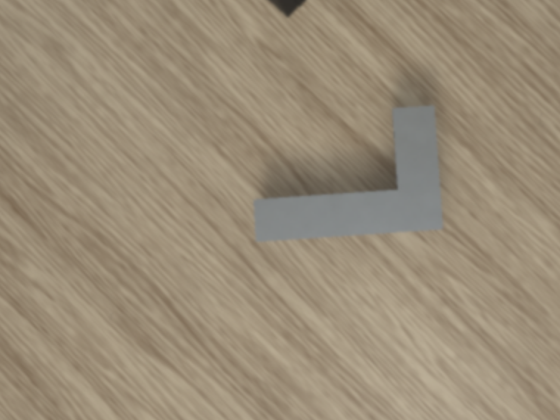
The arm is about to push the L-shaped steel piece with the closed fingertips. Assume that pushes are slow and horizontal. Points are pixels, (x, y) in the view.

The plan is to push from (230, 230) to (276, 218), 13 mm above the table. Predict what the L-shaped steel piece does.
It slides along with almost no turn.
